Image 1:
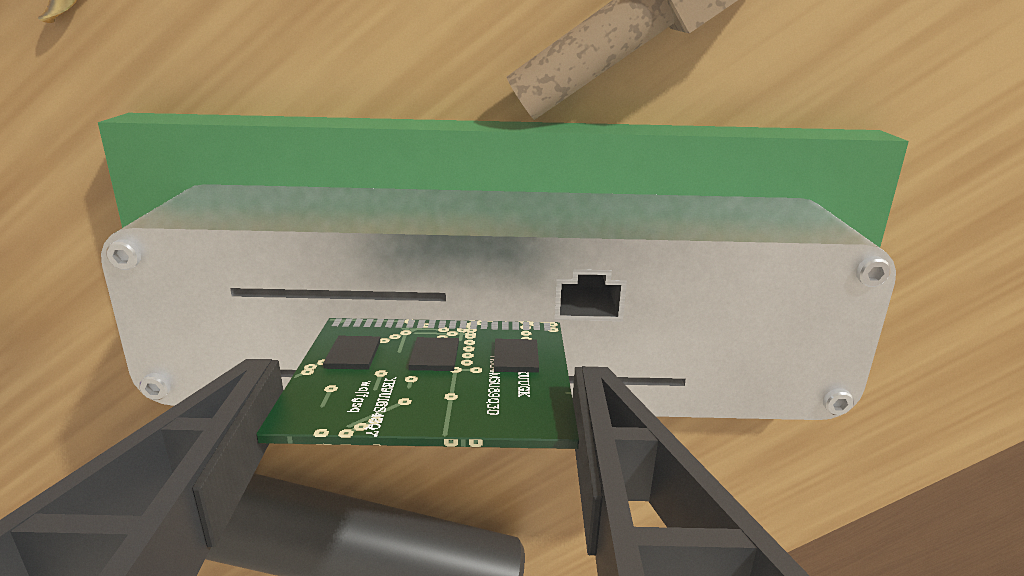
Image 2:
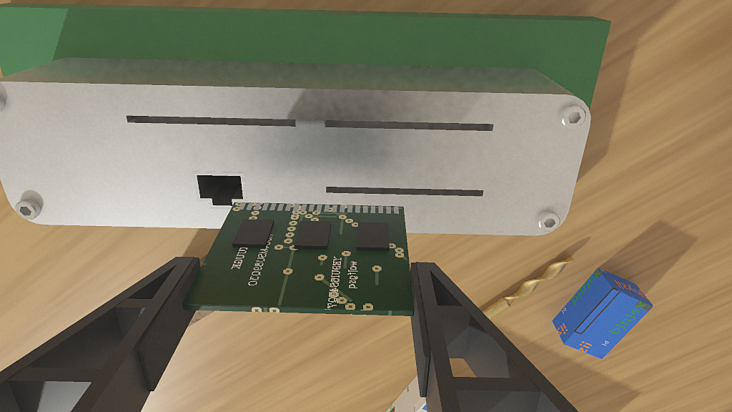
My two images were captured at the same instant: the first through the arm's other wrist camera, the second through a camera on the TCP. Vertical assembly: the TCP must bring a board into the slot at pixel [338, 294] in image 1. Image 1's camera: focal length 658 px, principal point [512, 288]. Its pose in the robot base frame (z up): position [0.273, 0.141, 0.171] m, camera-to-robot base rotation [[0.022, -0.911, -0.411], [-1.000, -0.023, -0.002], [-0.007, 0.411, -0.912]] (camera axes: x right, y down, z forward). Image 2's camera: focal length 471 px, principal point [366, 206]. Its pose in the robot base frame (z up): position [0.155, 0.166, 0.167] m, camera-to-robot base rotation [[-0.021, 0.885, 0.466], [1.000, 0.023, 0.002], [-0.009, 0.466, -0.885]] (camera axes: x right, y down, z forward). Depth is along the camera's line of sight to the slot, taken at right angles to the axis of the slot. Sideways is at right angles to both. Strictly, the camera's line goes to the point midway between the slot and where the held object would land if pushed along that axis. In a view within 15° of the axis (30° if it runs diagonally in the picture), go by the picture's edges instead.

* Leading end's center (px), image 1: [444, 323]
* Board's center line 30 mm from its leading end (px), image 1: [426, 405]
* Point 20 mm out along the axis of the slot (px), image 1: [311, 341]
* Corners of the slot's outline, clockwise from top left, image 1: [230, 288], [445, 292], [445, 301], [231, 296]
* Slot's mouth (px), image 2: [404, 191]
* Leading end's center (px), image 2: [319, 206]
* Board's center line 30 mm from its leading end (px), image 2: [304, 279]
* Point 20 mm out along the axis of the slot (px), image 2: [409, 226]
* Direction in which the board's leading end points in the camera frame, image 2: [0.02, -0.51, 0.86]
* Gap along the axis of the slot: 11 mm
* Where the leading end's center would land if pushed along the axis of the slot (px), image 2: [322, 188]
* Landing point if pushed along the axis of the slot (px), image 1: [450, 299]
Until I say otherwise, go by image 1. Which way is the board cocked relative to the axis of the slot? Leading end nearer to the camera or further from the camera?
Further
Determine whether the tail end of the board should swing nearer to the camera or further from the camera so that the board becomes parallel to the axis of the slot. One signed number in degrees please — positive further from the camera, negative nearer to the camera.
+3
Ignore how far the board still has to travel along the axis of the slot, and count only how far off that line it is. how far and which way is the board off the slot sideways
22 mm right
